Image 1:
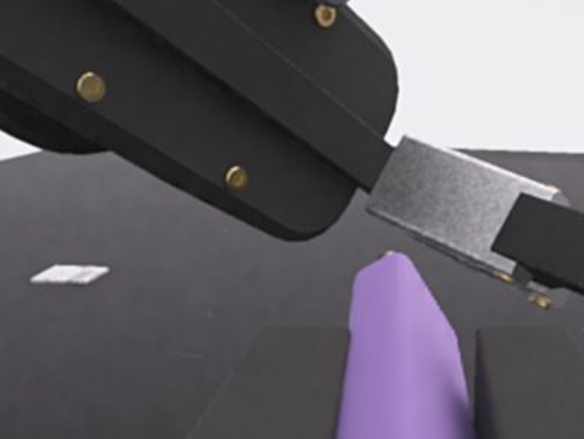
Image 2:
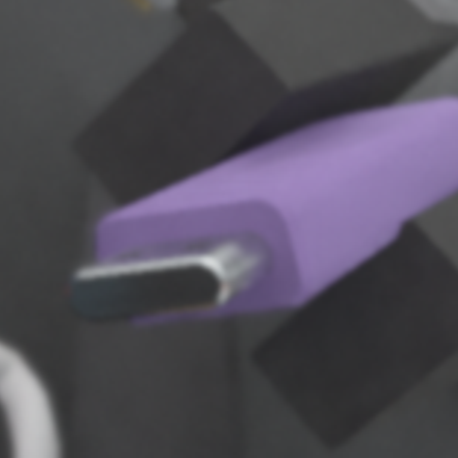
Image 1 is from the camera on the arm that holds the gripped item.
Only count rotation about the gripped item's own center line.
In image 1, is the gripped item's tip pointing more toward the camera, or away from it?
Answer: Away

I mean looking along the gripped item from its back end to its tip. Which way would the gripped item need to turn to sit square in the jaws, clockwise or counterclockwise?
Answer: Clockwise

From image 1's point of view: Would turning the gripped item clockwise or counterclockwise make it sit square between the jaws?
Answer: Clockwise

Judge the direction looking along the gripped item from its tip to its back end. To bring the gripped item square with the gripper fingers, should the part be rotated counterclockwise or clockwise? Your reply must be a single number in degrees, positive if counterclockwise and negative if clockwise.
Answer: +31

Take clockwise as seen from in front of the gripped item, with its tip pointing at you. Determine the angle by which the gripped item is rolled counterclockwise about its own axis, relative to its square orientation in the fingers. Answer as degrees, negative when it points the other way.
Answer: -31
